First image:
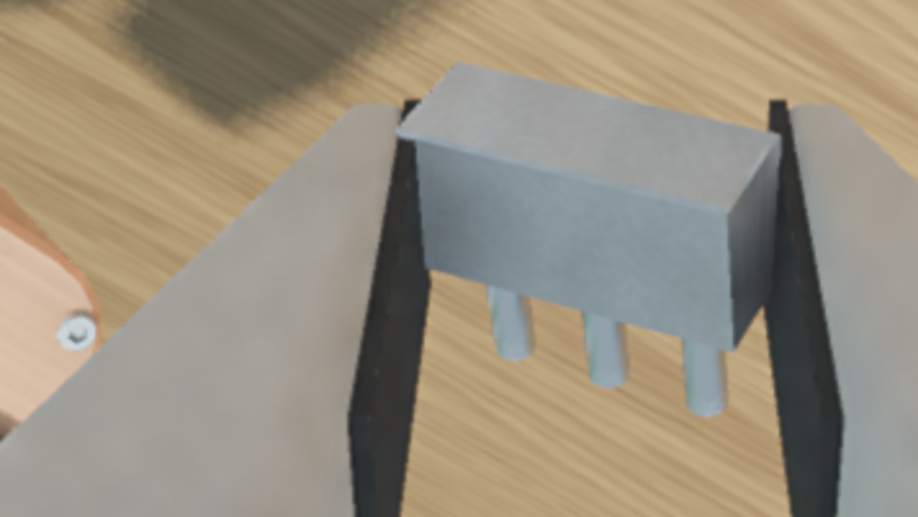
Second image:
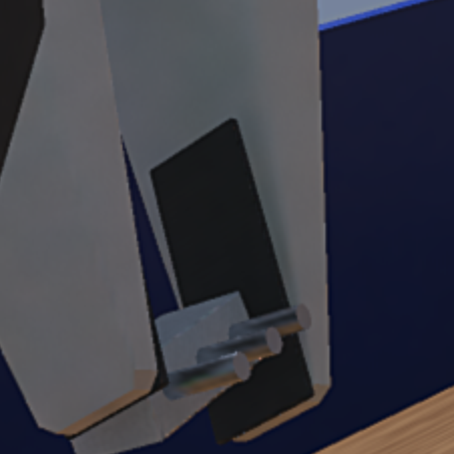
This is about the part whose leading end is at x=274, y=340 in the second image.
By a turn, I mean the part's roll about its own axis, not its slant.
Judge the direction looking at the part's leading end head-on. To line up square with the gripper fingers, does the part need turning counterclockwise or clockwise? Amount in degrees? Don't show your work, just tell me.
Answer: Clockwise, 26.3°
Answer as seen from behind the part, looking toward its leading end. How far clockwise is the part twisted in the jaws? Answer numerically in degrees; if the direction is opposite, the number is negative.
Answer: 26.3
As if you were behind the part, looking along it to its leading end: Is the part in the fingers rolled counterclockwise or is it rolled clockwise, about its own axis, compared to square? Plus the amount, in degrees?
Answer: Clockwise, 26.3°
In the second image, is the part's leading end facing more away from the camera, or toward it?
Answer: Toward
